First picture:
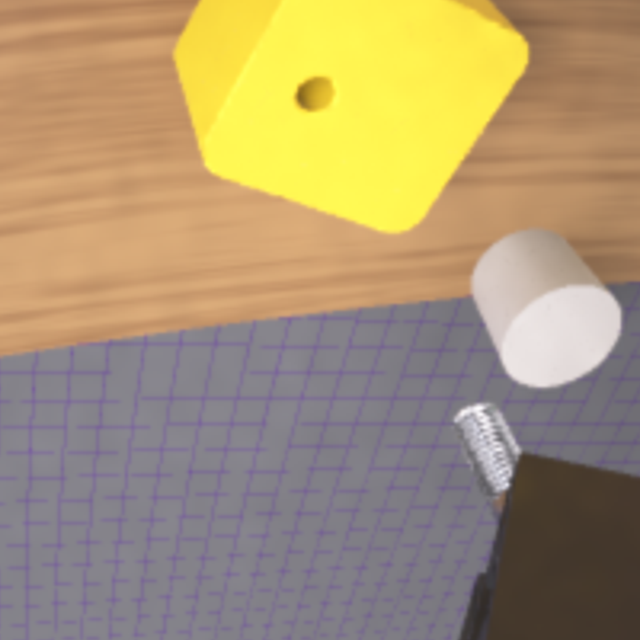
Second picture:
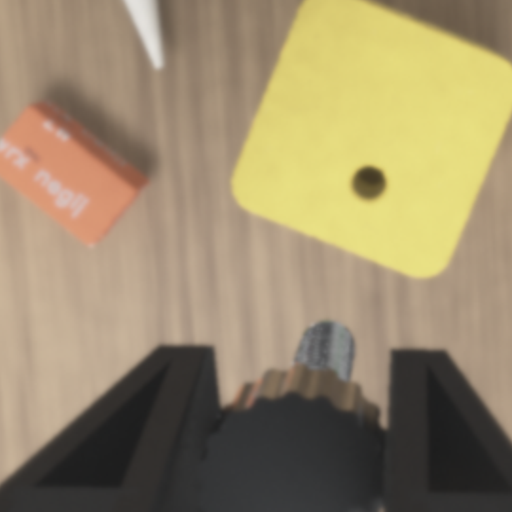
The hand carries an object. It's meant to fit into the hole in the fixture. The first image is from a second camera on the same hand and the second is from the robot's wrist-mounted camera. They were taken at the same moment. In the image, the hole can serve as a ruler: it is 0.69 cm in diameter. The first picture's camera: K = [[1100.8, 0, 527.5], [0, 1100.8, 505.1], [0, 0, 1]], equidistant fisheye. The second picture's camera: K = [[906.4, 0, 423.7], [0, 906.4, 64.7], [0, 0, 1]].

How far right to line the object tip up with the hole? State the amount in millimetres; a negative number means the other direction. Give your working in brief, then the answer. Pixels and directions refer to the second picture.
Leading end at (327, 346), hole at (369, 183)
Gap along the axis ≈ 82.9 mm
Pushed straight in, it lands at (368, 186)
Its miss has a component of 0.9 px left
Scale that way ≈ 5.12 px/mm
Offset = 0.9 / 5.12 = 0.2 mm
Final answer: +0.2

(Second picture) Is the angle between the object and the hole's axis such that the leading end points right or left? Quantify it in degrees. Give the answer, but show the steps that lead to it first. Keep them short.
Leading end at (327, 346)
20 mm back along its center line: (304, 438)
If it were straight, that would be at (304, 438)
The difference has a component of 0.0 px right
At about 12.19 px/mm, that's 0.0 / 12.19 = 0.0 mm
Its back end leans asin(0.0 / 20) = 0° that way
Final answer: 0 degrees

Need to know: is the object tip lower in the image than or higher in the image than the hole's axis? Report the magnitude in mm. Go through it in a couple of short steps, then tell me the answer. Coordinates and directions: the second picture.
Leading end at (327, 346), hole at (369, 183)
Gap along the axis ≈ 82.9 mm
Pushed straight in, it lands at (368, 186)
Its miss has a component of 3.0 px down in the image
Scale that way ≈ 5.06 px/mm
Offset = 3.0 / 5.06 = 0.6 mm
Final answer: lower, 0.6 mm
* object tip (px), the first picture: (475, 420)
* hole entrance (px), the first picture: (316, 96)
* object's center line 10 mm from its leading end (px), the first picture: (506, 482)
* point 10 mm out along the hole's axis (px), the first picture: (330, 122)
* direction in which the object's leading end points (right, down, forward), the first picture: [-0.37, -0.72, 0.59]
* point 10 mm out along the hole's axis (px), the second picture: (366, 193)
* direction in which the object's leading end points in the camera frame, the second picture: [-0.01, -0.07, 1.00]
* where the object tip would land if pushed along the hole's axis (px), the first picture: (313, 95)

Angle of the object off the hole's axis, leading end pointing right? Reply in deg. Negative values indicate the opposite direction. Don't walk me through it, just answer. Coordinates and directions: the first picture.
0
